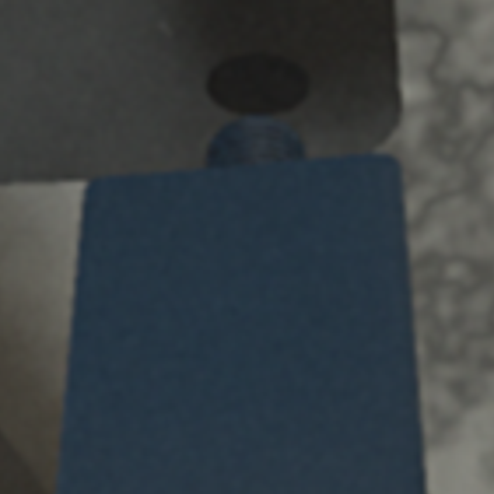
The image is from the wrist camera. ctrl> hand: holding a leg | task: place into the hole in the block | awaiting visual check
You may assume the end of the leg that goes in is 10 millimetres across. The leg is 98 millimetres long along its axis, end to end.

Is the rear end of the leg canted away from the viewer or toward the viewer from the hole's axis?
Toward
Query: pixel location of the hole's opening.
[258, 85]
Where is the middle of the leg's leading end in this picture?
[256, 156]
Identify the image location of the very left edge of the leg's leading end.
[206, 156]
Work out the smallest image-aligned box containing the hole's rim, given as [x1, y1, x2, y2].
[205, 53, 310, 117]
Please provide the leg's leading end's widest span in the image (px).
100 px
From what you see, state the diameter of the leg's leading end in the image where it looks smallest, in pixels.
82 px
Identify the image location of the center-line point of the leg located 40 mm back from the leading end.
[256, 434]
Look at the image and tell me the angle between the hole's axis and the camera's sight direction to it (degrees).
52 deg
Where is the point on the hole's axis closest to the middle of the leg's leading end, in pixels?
[258, 156]
